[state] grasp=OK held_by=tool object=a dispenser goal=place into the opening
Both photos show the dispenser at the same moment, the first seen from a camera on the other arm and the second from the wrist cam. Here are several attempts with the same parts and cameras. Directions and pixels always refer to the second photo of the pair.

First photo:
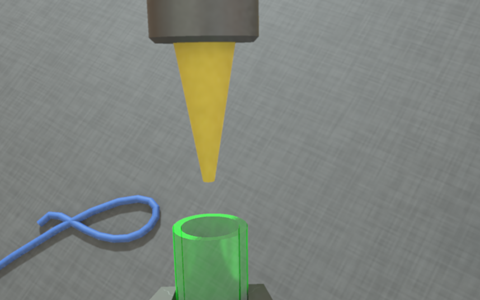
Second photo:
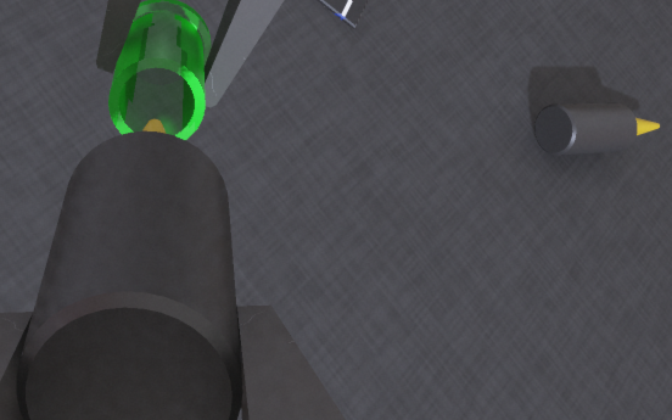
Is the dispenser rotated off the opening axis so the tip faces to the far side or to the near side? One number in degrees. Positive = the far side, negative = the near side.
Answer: 0

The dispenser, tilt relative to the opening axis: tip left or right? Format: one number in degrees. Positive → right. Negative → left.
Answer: 0

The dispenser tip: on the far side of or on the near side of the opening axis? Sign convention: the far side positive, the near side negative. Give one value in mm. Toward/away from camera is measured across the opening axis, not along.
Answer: 0.0

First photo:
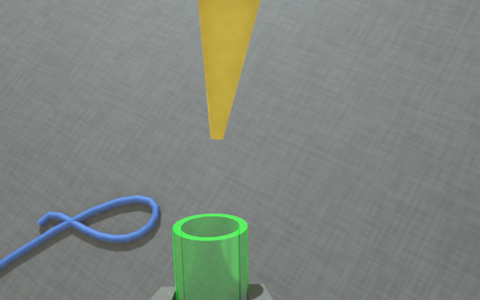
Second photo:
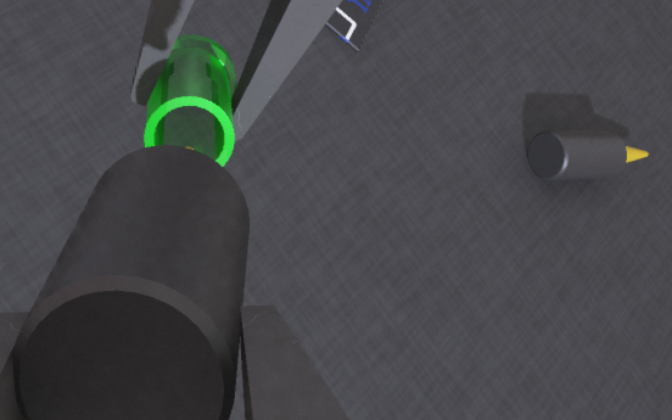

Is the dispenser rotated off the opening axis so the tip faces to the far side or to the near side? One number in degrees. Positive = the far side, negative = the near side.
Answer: 5

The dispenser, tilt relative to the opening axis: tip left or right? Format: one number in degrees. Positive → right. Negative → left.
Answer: 5

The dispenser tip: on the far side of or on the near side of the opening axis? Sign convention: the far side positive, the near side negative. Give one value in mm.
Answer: -5.3

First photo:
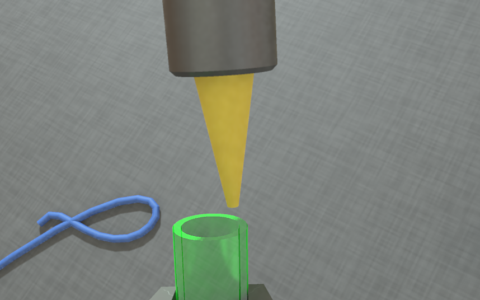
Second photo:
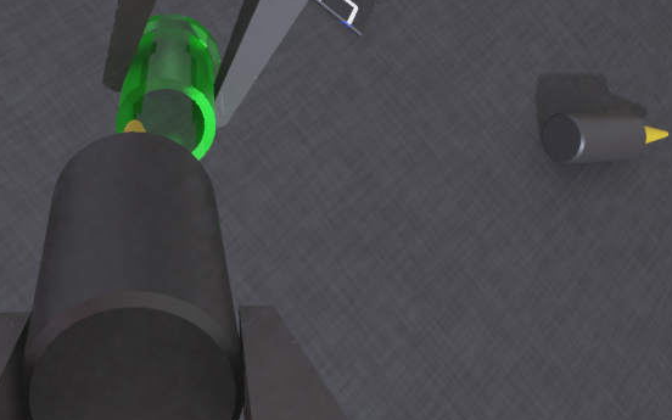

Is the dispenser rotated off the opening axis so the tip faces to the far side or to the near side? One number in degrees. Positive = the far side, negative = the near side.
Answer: 0

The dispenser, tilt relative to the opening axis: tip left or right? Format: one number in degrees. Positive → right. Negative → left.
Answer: -3

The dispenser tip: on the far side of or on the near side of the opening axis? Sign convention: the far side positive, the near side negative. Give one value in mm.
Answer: -0.9

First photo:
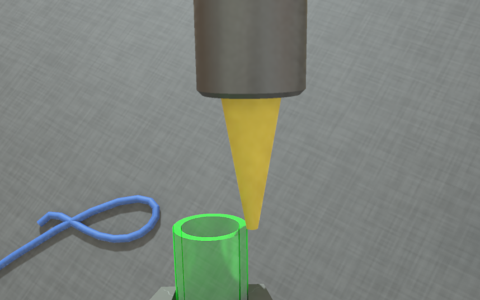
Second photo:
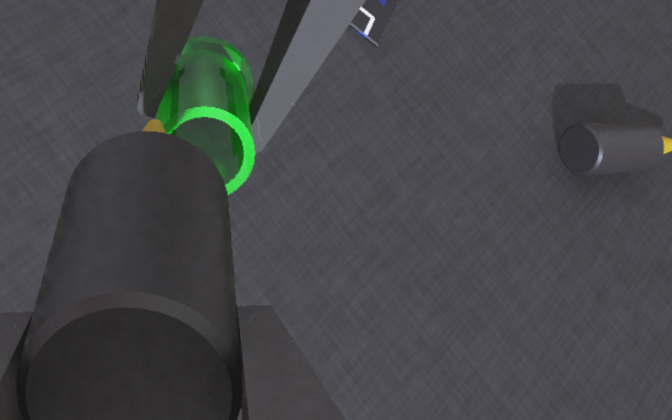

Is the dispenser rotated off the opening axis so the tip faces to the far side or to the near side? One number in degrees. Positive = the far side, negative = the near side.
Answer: 0

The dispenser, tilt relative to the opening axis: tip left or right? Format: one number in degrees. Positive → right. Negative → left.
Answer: 0

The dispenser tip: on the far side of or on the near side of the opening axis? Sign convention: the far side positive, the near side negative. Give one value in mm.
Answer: -4.4
